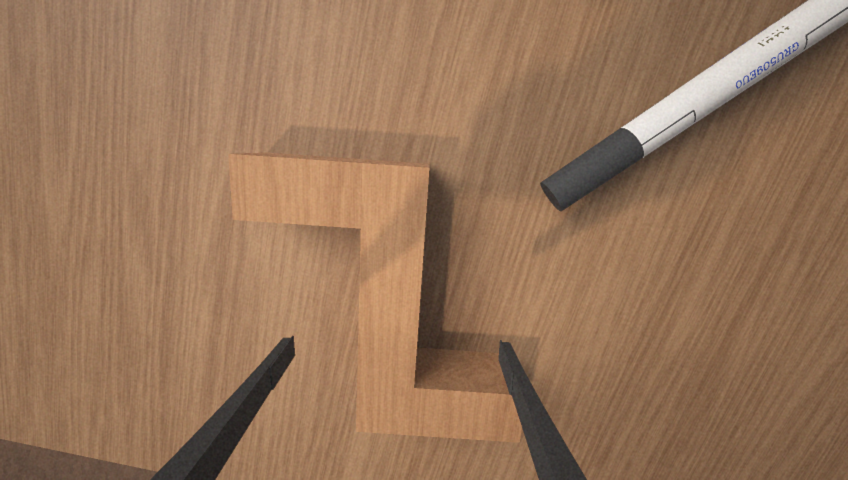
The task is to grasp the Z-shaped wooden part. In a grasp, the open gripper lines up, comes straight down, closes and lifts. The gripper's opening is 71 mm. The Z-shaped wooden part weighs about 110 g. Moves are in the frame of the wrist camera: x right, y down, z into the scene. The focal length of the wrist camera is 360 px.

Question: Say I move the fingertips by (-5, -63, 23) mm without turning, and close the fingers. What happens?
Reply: A finger hits the Z-shaped wooden part on the way in.

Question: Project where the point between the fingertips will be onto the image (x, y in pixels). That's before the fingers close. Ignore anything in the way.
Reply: (389, 177)

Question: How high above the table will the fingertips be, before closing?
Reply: 22 mm

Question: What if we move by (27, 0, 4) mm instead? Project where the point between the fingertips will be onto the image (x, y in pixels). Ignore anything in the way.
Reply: (471, 345)

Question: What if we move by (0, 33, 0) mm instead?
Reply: (397, 444)
